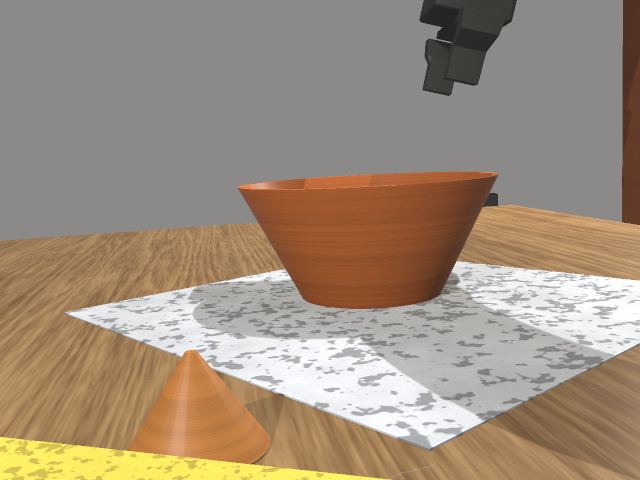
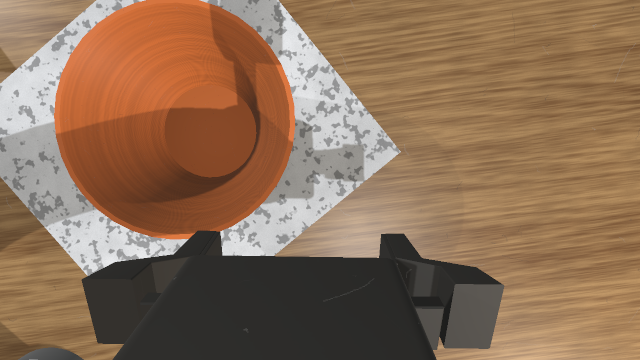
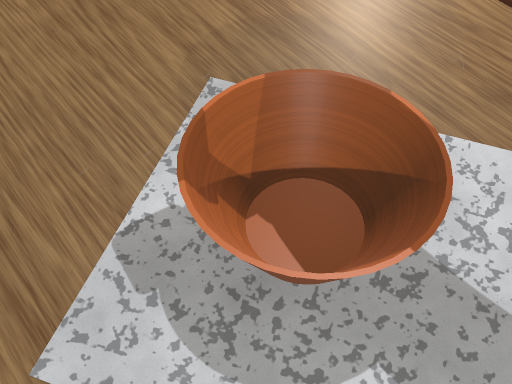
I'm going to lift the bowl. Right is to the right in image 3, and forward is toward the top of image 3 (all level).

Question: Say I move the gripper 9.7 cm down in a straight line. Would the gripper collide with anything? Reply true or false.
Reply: true
